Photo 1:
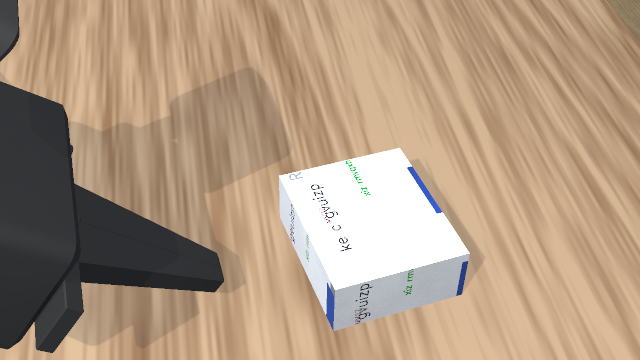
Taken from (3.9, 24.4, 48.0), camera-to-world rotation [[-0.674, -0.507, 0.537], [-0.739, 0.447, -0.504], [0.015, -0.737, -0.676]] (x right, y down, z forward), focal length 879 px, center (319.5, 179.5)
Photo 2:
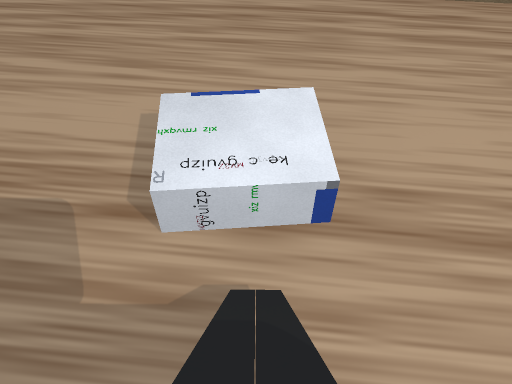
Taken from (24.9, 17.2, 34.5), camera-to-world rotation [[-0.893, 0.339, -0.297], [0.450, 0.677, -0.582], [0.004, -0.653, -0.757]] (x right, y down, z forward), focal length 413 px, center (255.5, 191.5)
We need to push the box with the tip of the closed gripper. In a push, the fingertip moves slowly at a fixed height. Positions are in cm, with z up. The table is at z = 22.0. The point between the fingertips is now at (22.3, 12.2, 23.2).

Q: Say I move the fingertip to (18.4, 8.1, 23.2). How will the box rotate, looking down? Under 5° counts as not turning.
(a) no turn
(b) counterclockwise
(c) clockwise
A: b

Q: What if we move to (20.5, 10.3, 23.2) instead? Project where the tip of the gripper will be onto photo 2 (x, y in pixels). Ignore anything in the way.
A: (277, 227)

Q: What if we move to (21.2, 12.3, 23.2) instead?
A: (291, 283)

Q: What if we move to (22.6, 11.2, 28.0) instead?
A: (223, 164)

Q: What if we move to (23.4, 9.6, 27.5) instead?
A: (172, 150)

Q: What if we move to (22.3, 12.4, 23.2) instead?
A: (258, 304)
